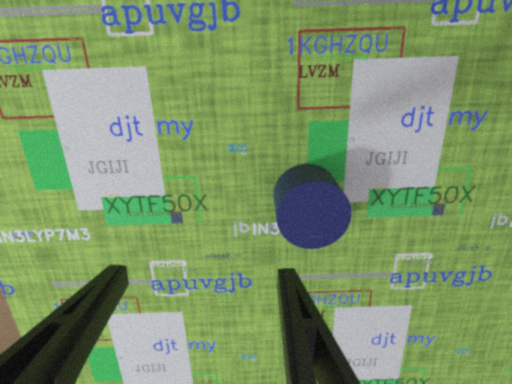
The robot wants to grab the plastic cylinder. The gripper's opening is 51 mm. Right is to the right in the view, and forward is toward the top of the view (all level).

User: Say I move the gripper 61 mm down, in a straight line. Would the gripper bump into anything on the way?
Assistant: No

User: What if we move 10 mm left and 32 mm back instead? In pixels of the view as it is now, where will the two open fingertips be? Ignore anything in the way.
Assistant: [115, 343] and [249, 346]

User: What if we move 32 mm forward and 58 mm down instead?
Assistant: [162, 143] and [270, 146]

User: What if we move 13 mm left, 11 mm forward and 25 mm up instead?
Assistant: [37, 299] and [234, 302]

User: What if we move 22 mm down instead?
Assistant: [147, 241] and [273, 244]
